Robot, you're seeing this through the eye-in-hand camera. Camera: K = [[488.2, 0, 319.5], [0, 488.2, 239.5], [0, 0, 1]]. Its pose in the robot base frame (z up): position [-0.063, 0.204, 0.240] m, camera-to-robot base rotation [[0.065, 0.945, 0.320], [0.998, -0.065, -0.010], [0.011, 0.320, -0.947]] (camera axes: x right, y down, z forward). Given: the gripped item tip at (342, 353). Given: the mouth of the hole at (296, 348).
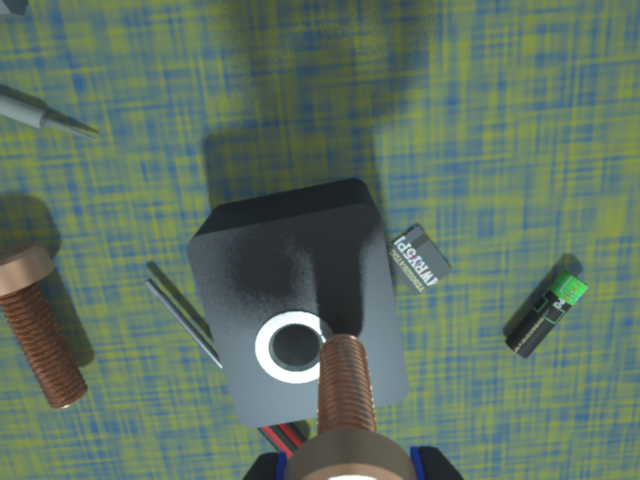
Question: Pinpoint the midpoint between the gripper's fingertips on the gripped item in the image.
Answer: (348, 453)
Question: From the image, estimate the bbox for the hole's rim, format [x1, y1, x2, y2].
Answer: [272, 326, 320, 368]
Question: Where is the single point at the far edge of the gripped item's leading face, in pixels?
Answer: (342, 371)
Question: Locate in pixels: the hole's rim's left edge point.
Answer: (272, 348)
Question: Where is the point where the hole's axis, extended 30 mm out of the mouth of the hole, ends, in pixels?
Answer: (293, 389)
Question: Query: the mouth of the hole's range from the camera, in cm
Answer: 22.0 cm
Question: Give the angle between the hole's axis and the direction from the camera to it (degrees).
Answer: 31
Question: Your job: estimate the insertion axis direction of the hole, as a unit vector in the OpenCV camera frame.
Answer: [-0.01, -0.32, 0.95]
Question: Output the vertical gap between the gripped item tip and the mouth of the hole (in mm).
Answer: 9.4
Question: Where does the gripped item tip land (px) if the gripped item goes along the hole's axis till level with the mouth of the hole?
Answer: (341, 341)
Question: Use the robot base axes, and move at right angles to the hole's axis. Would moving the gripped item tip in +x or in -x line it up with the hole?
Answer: +x
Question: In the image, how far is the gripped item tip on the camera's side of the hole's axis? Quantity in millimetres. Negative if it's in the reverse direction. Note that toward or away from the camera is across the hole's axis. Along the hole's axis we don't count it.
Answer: +2.8
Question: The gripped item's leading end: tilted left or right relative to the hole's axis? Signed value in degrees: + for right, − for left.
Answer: +1
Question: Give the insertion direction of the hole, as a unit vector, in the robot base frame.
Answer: [0.00, 0.00, -1.00]
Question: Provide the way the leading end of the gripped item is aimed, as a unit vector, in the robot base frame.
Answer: [0.00, 0.03, -1.00]
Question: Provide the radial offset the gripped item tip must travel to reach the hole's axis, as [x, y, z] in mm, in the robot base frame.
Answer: [1.8, -20.0, 0.0]
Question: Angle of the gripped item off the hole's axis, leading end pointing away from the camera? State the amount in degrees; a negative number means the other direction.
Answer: 0
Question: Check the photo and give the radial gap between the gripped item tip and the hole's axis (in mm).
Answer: 20.1
